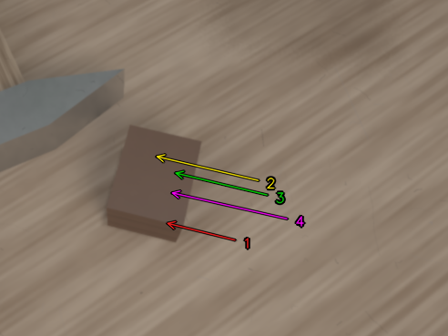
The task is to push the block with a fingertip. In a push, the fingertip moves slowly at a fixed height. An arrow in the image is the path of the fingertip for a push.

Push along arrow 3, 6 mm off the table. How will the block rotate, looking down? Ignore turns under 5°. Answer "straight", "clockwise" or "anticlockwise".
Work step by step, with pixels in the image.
The push goes from (267, 194) to (175, 173).
In the image, it goes mostly left.
The center of mass is at (153, 184). Projected to the push's height, it's at (152, 189).
The push's line passes above the center of mass.
Pushing left, above the center of mass, turns it counterclockwise.
Answer: anticlockwise
